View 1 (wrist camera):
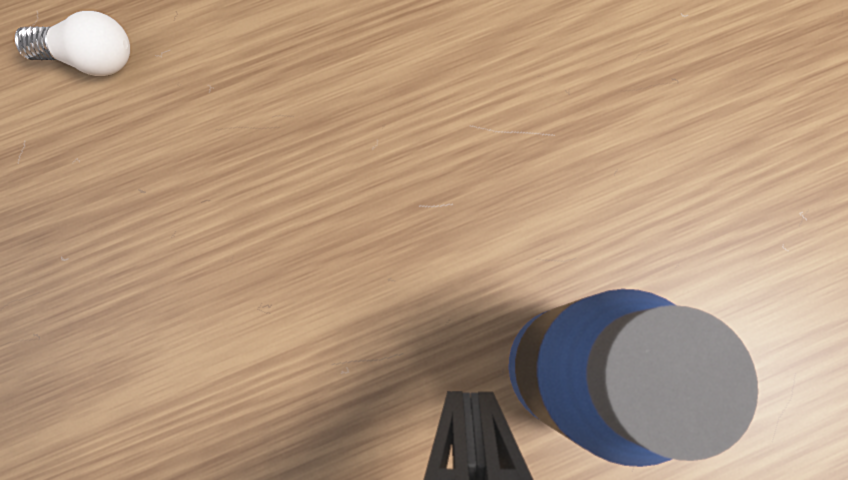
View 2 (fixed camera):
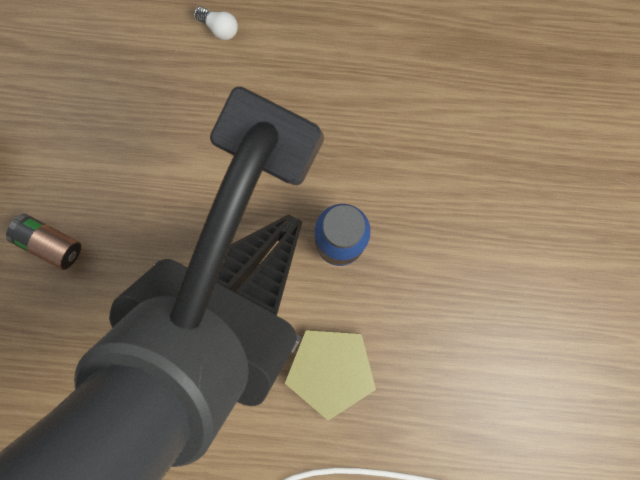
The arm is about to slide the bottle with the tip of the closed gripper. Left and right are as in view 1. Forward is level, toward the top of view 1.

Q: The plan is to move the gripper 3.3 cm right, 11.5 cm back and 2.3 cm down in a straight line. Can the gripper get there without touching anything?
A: Yes.
